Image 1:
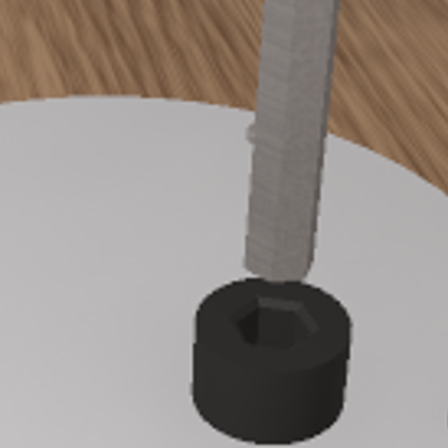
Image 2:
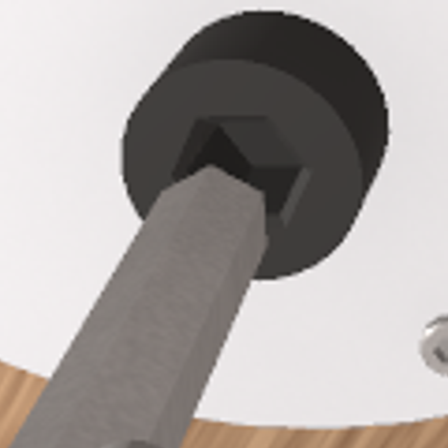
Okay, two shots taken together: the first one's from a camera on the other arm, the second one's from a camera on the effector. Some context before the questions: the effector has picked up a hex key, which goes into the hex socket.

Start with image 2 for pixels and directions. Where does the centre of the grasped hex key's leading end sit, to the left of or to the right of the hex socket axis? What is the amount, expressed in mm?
0 mm
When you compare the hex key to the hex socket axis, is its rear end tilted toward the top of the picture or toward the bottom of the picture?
Up
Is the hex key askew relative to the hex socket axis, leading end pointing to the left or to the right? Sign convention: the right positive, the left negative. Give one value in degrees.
-4
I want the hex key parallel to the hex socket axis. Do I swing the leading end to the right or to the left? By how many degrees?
4 deg right
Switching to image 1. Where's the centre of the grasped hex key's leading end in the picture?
(278, 268)
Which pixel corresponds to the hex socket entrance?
(273, 322)
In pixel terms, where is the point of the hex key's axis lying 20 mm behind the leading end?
(291, 119)
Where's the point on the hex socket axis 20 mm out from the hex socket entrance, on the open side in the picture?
(284, 187)
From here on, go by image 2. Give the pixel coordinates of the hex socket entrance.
(241, 173)
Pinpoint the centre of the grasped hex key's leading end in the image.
(215, 216)
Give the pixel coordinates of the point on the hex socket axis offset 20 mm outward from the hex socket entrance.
(170, 286)
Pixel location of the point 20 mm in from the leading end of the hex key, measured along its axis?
(158, 329)
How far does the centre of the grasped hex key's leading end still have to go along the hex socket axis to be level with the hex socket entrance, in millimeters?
8 mm
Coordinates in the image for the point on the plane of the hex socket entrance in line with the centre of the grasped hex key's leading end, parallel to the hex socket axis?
(243, 172)
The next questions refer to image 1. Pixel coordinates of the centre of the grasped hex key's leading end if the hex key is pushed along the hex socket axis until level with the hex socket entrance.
(274, 322)
